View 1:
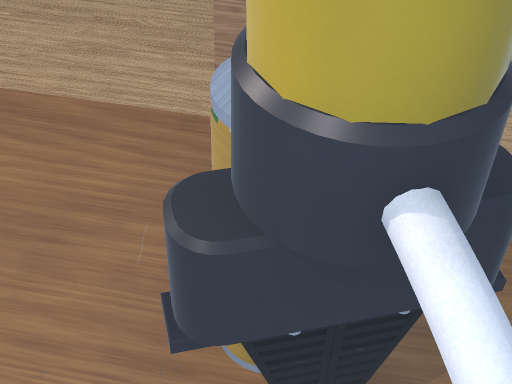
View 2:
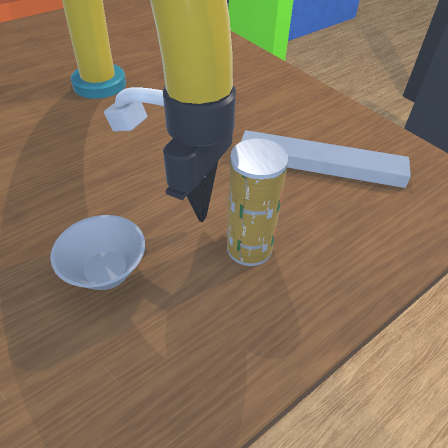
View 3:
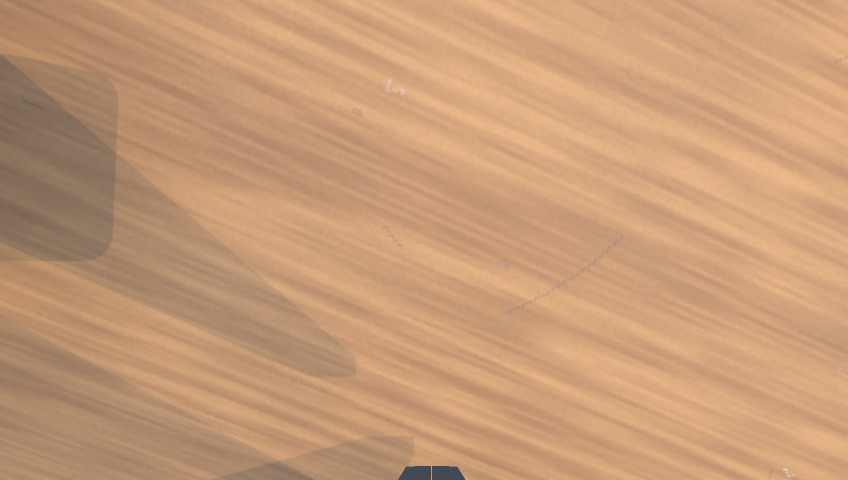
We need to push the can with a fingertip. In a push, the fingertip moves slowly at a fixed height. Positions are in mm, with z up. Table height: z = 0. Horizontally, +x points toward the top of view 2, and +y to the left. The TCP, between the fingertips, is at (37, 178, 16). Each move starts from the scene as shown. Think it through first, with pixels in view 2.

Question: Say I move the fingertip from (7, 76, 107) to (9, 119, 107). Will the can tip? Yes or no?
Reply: Center of mass: (253, 207)
Path: (304, 179) to (260, 177)
The push is 107 mm up, and the edge of the base is 26 mm past the center of mass.
Tipping takes table friction over about 0.2, and most tables have more.
Answer: Yes

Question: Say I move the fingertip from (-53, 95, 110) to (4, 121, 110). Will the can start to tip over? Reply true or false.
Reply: Center of mass: (253, 207)
Path: (292, 223) to (258, 178)
The push is 110 mm up, and the edge of the base is 26 mm past the center of mass.
Tipping takes table friction over about 0.2, and most tables have more.
Answer: true
